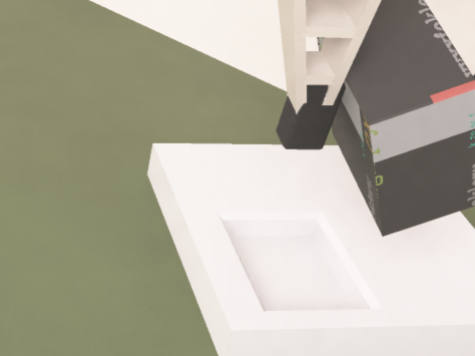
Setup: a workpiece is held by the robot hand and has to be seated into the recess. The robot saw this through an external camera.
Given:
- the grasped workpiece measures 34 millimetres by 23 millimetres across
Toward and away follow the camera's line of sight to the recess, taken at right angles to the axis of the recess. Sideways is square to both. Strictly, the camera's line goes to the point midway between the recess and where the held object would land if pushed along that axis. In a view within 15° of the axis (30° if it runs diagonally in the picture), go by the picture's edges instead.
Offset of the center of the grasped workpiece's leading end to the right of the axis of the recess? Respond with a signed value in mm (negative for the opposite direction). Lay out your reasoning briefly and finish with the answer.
Leading end at (401, 168), recess at (294, 257)
Gap along the axis ≈ 31.6 mm
Pushed straight in, it lands at (367, 269)
Its miss has a component of 72.9 px to the right
Scale that way ≈ 3.91 px/mm
Offset = 72.9 / 3.91 = 18.6 mm
So: 18.6
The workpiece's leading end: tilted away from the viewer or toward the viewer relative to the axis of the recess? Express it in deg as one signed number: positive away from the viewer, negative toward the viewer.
28
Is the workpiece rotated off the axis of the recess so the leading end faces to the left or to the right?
Right
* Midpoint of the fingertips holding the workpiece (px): (385, 141)
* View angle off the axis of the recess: 56 deg
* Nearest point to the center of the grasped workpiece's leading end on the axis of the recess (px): (324, 156)
